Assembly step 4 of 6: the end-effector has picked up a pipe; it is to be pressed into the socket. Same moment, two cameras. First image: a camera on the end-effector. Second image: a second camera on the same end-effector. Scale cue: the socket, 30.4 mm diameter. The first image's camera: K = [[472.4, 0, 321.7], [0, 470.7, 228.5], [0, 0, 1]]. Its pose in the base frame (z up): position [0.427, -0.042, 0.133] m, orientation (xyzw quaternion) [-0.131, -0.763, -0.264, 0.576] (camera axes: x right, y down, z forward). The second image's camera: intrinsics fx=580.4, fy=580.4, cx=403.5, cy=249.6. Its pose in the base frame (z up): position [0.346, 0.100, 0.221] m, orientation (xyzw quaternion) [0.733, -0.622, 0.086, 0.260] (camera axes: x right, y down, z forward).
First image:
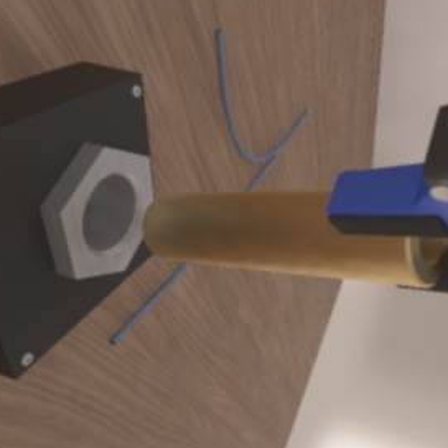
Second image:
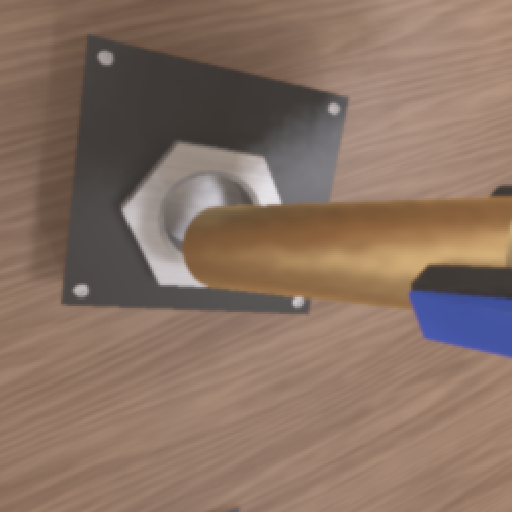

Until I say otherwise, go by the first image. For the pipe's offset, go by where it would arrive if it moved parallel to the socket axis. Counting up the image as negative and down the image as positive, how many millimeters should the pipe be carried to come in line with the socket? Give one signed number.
+1.3 mm
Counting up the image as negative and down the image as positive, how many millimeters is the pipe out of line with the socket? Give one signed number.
-1.3 mm
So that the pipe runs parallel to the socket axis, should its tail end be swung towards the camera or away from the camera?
Away
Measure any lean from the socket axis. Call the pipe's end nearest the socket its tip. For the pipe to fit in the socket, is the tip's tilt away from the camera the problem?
Yes
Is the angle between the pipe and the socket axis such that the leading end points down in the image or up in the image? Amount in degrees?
8.1 deg down
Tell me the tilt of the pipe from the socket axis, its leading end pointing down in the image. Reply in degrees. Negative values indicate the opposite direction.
8.1
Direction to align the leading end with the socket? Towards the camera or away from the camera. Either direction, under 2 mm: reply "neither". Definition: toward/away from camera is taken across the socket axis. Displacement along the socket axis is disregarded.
Towards
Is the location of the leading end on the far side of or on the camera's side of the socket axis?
Far side
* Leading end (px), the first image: [172, 226]
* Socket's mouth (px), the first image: [115, 214]
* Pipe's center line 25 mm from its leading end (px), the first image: [215, 228]
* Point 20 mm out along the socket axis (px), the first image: [161, 227]
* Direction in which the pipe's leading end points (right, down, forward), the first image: [-0.80, -0.03, 0.61]
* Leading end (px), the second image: [219, 247]
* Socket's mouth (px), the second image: [212, 220]
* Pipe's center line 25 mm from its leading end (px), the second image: [273, 249]
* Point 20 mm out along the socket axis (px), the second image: [223, 235]
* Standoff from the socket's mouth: 22.3 mm
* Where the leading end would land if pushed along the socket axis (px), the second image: [207, 229]
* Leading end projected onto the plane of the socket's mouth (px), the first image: [121, 212]
